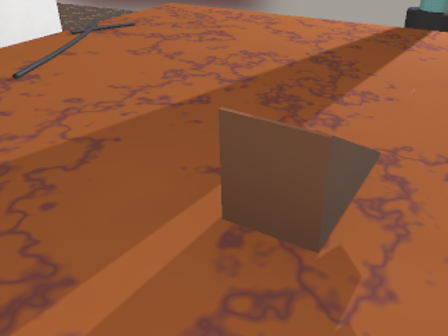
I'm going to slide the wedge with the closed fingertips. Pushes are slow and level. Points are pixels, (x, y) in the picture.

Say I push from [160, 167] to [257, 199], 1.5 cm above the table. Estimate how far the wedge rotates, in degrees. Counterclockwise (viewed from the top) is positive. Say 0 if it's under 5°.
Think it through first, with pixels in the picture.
In the picture, it goes mostly right.
The center of mass is at [304, 165].
The push's line passes below the center of mass.
Pushing right, below the center of mass, turns it counterclockwise.
Answer: 21
